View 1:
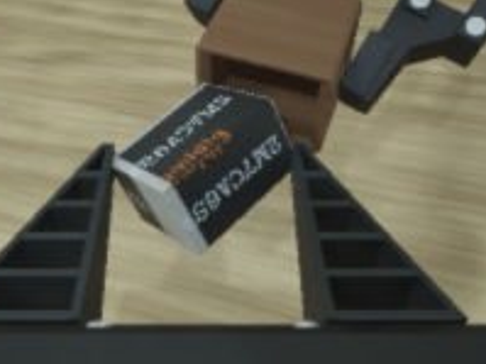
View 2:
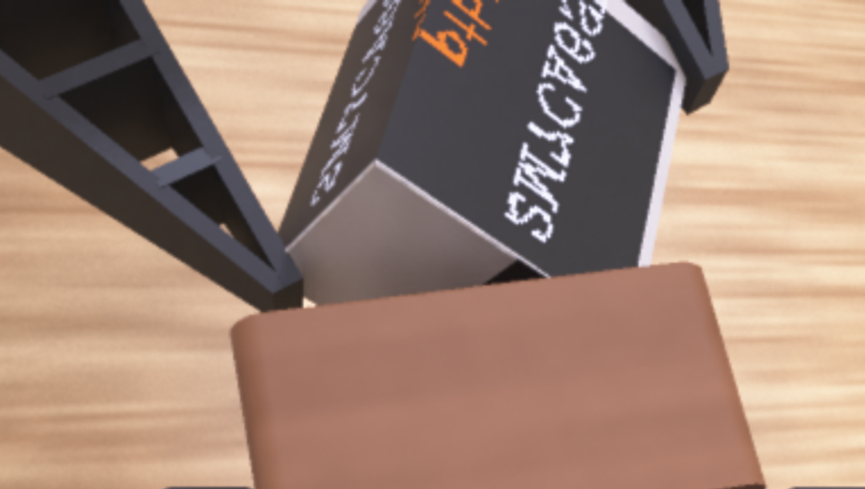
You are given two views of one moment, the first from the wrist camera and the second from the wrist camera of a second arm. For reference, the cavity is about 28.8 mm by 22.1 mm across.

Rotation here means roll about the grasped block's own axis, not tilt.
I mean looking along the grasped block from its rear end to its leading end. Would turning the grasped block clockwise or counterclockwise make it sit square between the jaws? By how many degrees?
clockwise, 35°
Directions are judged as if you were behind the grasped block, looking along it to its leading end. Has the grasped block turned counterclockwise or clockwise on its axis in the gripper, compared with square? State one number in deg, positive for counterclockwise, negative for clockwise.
35
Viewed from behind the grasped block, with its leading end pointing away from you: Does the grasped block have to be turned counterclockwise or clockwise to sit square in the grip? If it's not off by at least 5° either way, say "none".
clockwise
